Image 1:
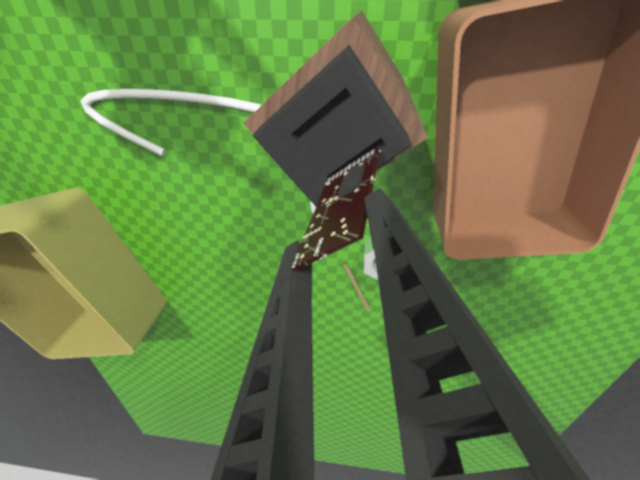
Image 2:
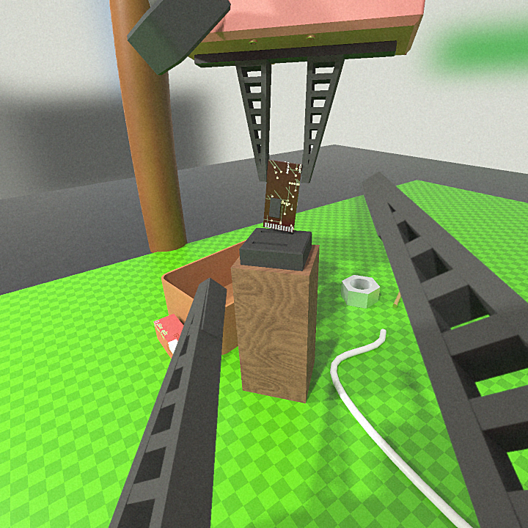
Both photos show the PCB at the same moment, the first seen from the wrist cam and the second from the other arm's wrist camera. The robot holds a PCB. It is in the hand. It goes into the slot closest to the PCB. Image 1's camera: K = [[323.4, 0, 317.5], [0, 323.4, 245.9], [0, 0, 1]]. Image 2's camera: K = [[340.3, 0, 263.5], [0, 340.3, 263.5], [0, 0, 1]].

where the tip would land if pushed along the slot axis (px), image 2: [278, 232]
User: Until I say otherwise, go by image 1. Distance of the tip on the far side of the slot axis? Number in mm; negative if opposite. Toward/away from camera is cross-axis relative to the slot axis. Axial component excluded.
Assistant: 0.6
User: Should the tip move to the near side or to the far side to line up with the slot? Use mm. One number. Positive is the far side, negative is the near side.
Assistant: -0.6
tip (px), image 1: [352, 165]
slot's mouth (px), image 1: [354, 161]
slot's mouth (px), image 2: [277, 232]
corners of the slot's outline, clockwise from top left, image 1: [325, 176], [381, 137], [386, 145], [331, 183]
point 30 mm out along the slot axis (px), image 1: [350, 200]
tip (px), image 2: [278, 229]
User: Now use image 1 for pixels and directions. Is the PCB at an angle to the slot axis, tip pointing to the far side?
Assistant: no
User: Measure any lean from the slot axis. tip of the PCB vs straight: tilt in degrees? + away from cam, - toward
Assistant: -4°
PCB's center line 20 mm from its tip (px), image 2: [280, 204]
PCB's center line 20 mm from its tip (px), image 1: [343, 193]
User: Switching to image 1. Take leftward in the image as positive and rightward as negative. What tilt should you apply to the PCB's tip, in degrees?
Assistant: 5°
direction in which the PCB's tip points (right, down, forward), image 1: [0.22, -0.64, 0.73]
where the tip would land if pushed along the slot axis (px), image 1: [352, 162]
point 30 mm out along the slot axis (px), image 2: [276, 193]
